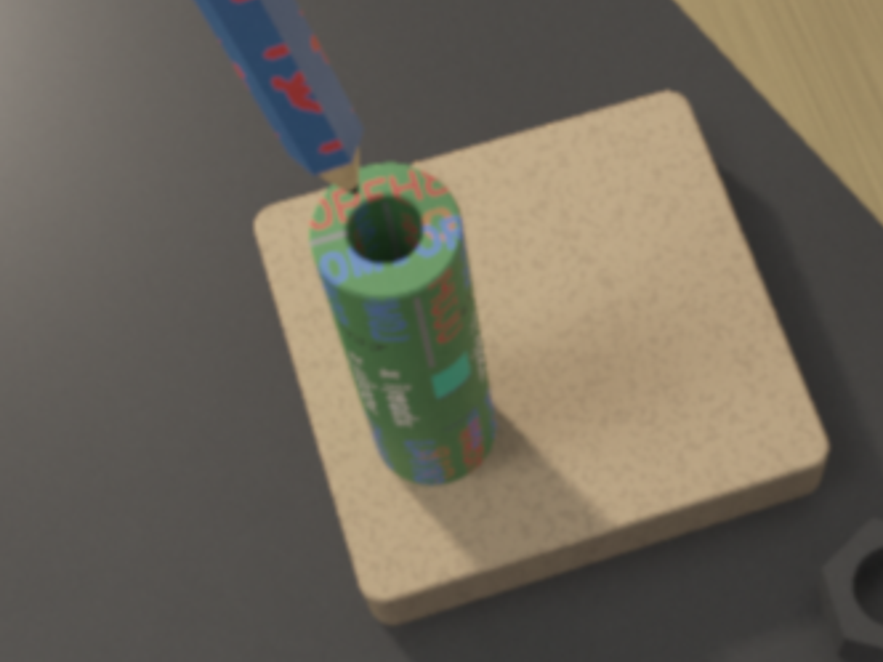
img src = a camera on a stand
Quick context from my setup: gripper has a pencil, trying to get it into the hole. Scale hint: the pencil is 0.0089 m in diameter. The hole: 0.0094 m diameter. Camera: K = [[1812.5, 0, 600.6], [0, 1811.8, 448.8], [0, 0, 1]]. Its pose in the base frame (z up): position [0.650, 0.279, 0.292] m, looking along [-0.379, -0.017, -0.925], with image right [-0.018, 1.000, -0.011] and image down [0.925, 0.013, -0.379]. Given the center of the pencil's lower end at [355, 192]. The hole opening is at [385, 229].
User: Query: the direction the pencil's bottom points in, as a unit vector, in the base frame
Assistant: [0.02, 0.17, -0.99]
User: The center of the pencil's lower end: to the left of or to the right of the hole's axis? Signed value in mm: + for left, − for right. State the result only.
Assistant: 2
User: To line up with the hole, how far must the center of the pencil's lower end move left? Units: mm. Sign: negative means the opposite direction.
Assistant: -2
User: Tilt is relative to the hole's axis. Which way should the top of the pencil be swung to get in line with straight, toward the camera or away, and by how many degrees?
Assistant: Toward the camera, 4°
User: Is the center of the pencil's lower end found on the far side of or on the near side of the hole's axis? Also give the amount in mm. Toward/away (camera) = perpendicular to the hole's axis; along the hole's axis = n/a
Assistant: Far side, 1 mm
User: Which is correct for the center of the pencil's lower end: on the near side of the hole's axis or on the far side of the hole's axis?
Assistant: Far side
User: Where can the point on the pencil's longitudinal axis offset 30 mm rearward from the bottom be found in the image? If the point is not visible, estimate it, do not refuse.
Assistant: [266, 37]
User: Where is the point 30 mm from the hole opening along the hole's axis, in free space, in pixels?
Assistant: [350, 88]
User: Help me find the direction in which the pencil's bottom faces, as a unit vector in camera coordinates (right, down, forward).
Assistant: [0.18, 0.40, 0.90]
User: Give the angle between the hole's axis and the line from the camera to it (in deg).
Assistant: 30°
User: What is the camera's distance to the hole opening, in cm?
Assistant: 22.1 cm
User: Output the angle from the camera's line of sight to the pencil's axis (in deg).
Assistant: 36°
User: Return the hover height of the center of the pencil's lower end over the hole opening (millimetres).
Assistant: 8 mm
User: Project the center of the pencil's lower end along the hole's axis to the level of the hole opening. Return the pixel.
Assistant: [363, 224]
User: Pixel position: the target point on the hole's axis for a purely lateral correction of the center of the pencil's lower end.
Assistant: [377, 197]
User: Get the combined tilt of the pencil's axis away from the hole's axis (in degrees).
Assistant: 10°
